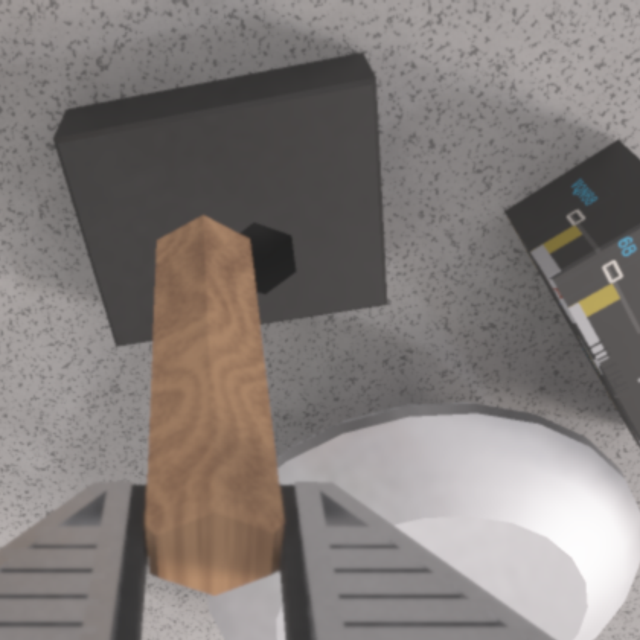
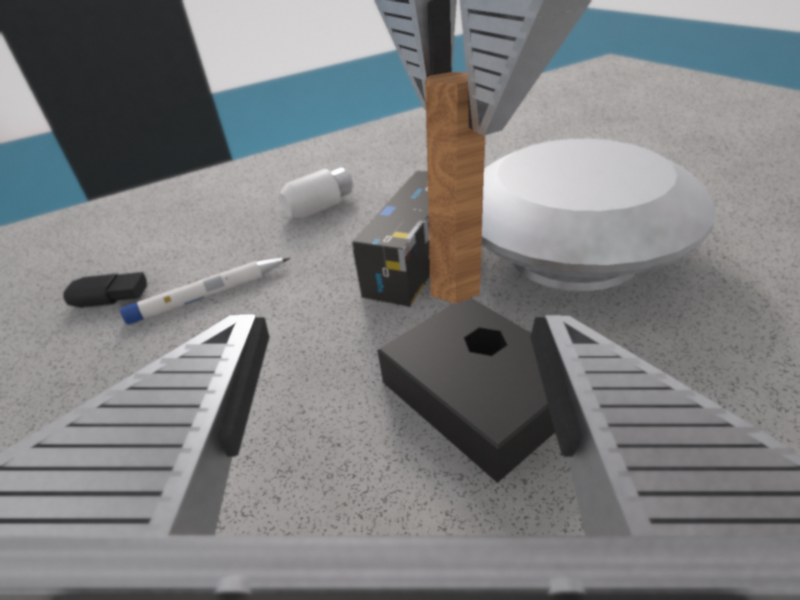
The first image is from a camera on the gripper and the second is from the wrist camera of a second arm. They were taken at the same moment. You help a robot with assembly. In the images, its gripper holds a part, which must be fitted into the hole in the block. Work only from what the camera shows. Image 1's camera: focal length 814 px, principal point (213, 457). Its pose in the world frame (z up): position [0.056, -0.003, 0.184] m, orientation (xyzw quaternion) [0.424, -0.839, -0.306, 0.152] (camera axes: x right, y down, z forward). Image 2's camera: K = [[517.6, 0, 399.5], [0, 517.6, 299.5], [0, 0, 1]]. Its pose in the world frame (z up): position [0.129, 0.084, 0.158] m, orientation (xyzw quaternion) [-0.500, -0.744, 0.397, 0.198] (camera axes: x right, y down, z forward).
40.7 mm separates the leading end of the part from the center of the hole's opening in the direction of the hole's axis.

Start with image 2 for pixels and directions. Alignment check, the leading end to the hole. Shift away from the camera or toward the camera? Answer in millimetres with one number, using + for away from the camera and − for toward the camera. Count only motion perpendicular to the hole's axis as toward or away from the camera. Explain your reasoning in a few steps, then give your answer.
Image 2: leading end at (454, 290), hole at (485, 341)
Image 1: leading end at (203, 260), hole at (259, 259)
Let g be the gap along the axis, d the offset away from image 2's camera, and s the offset to the right in image 2
s ≈ -10.1 mm
In image 2 it looks 15.8 mm out along the axis: 0.74 g + 0.67 d + 0.02 s = 15.8
In image 1 it looks -9.2 mm across the axis (right is positive): 0.76 d - 0.65 s = -9.2
Solving: g = 40.4 mm, d = -20.7 mm
Answer: 20.7
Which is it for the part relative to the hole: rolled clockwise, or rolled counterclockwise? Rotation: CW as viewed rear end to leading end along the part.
clockwise
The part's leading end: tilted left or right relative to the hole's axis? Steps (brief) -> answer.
Leading end at (454, 290)
50 mm back along its center line: (455, 128)
If it were straight, that would be at (446, 133)
The difference has a component of 8.0 px right
At about 3.92 px/mm, that's 8.0 / 3.92 = 2.0 mm
Its rear end leans asin(2.0 / 50) = 2° that way, so its leading end points left
Answer: left
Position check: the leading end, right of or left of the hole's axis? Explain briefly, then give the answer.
Leading end at (454, 290), hole at (485, 341)
Gap along the axis ≈ 40.7 mm
Pushed straight in, it lands at (458, 380)
Its miss has a component of 27.3 px left
Scale that way ≈ 2.69 px/mm
Offset = 27.3 / 2.69 = 10.1 mm
Answer: left
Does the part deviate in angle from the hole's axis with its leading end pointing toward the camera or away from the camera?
toward
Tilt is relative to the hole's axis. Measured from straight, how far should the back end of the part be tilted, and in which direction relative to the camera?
4°, toward the camera
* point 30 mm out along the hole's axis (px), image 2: (485, 278)
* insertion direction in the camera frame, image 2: [0.10, 0.79, 0.61]
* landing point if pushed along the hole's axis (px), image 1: (206, 168)
